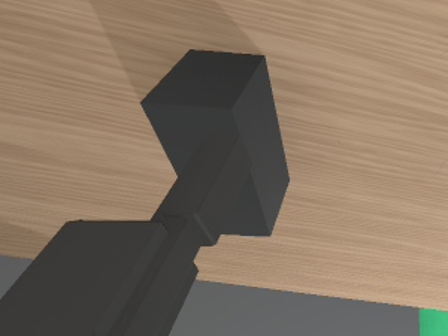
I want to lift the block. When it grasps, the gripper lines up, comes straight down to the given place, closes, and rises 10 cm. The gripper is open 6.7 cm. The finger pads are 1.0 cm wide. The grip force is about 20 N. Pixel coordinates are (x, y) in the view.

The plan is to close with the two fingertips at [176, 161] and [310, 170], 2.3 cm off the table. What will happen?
It's held firmly, and lifts cleanly.
